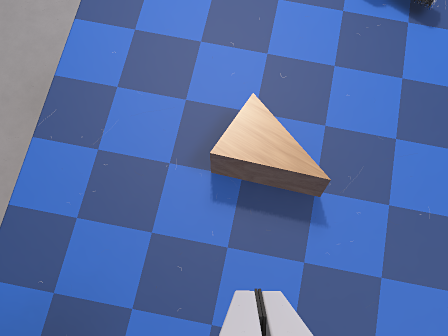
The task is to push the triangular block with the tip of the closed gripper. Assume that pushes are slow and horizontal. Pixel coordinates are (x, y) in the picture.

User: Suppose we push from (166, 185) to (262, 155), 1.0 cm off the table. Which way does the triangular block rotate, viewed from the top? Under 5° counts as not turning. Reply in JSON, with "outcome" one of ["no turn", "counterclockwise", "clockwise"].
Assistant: {"outcome": "clockwise"}
